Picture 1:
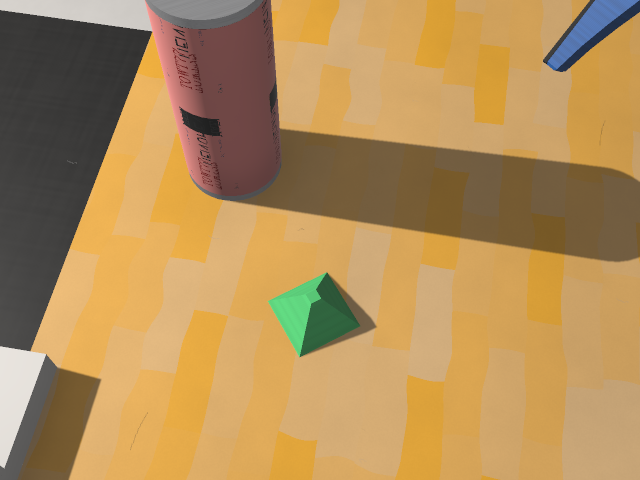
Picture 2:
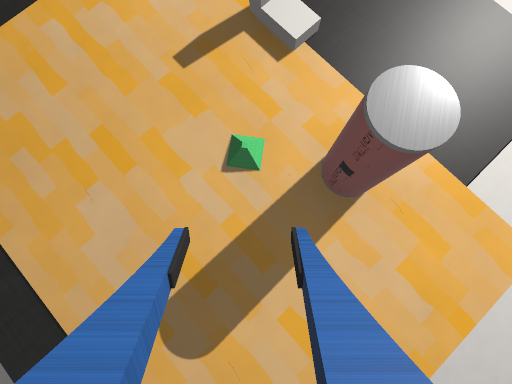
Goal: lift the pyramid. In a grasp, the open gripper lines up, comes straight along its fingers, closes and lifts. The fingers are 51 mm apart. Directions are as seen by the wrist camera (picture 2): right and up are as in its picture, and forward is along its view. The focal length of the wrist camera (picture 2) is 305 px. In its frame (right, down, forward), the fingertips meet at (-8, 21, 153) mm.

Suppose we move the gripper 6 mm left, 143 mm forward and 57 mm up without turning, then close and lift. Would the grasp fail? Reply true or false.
true
